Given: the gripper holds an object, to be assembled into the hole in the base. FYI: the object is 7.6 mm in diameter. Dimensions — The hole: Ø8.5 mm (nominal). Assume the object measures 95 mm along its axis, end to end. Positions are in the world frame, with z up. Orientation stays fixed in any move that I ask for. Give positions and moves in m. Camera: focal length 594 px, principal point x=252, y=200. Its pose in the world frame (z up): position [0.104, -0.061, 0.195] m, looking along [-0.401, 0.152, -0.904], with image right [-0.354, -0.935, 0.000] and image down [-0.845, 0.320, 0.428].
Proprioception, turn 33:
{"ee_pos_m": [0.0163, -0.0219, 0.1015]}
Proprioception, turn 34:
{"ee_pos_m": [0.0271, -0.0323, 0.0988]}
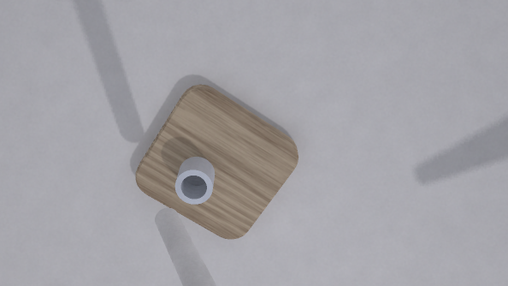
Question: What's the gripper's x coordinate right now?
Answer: 0.0271
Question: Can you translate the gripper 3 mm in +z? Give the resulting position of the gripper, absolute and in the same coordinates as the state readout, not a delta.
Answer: [0.0271, -0.0323, 0.1018]
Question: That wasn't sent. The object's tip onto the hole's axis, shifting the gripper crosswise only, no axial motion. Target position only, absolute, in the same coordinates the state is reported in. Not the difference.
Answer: [0.0292, -0.0411, 0.0988]
